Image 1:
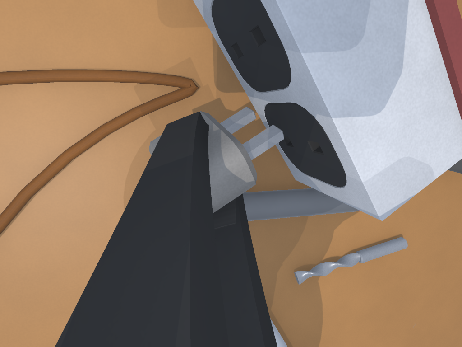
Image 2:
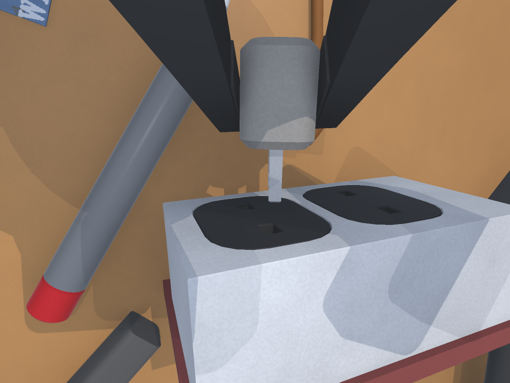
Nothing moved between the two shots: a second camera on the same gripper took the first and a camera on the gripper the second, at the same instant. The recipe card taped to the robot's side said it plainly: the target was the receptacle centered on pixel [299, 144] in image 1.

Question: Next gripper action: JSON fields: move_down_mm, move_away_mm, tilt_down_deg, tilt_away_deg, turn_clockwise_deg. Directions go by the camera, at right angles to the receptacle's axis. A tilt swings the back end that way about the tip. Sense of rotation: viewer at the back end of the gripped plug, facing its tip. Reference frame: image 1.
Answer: {"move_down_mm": 15.8, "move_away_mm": -9.9, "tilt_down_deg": 2, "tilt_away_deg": 1, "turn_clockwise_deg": -22}
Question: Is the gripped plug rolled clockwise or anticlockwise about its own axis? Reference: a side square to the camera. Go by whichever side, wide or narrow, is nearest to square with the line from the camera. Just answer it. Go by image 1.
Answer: clockwise
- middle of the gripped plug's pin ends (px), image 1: (264, 120)
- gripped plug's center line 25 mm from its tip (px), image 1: (215, 152)
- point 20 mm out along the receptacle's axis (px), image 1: (258, 173)
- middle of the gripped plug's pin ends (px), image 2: (273, 191)
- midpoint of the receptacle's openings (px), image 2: (256, 216)
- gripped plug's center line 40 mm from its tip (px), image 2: (277, 74)
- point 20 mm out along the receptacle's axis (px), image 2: (255, 151)
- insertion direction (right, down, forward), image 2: [0.02, 0.97, 0.25]
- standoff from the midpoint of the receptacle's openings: 3 mm
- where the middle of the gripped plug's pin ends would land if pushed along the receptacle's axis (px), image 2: (273, 199)
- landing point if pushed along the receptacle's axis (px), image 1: (270, 116)
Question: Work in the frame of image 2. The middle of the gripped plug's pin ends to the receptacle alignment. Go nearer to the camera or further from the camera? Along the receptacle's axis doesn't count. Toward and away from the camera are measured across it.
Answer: nearer
